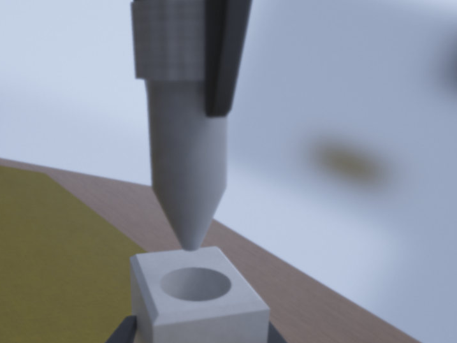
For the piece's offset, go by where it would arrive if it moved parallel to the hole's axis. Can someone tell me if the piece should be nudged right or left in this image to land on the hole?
It should be nudged right.
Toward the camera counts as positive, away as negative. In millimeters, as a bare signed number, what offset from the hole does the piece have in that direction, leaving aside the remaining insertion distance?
1.2
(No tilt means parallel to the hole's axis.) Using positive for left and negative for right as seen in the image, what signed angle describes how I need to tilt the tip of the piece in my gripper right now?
2°
